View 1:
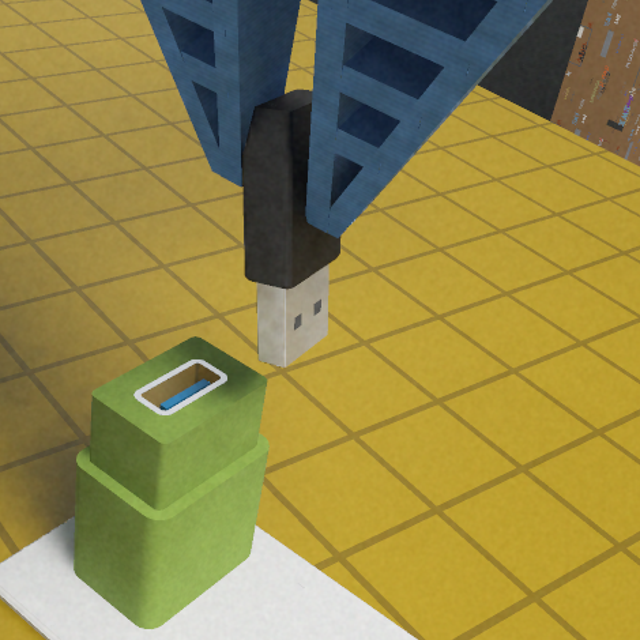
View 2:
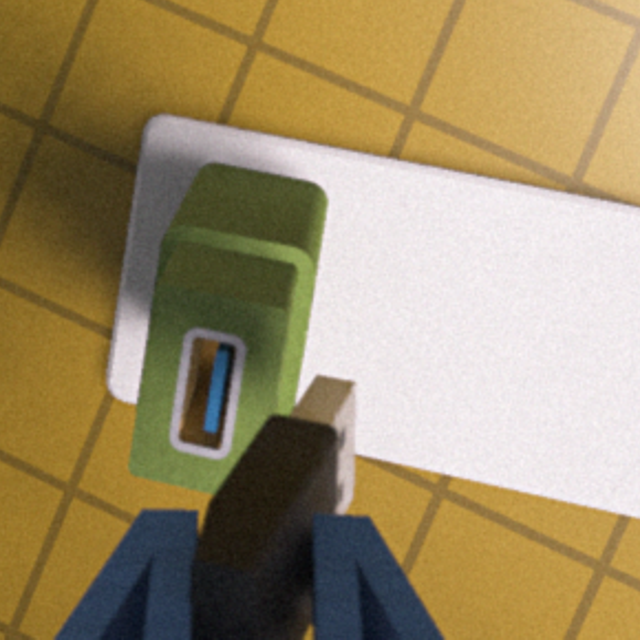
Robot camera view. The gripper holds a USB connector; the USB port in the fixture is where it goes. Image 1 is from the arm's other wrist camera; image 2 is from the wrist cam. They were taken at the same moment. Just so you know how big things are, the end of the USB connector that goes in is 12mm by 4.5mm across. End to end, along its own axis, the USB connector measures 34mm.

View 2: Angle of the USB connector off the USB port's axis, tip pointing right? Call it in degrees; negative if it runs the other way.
+11.8
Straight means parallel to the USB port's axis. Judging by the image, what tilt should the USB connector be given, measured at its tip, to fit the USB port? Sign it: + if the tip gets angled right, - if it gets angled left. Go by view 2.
-11.8°
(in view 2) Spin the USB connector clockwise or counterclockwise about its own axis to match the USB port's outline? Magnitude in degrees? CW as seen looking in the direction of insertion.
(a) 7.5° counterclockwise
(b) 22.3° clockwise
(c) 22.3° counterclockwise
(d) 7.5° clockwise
d
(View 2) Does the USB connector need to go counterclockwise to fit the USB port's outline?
No
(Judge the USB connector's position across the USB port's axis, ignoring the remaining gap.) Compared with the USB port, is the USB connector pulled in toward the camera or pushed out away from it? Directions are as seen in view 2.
Pulled in
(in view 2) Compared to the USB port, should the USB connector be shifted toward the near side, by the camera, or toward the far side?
Toward the far side, 6.5 mm.
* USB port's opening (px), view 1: [181, 386]
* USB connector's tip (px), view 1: [293, 348]
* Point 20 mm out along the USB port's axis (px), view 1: [193, 272]
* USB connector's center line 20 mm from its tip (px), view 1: [293, 210]
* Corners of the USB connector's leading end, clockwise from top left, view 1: [256, 361], [301, 328], [328, 335], [285, 369]
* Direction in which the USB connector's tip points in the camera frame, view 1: [0.03, 0.88, 0.47]
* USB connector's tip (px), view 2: [334, 434]
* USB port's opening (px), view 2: [207, 393]
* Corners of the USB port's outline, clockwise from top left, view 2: [193, 335], [237, 345], [221, 451], [177, 441]
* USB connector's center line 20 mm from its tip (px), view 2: [276, 537]
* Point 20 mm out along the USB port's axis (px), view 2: [174, 494]
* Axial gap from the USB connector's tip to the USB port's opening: 12.7 mm
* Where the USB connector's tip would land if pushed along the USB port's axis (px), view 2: [341, 374]
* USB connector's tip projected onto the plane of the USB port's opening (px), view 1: [280, 418]
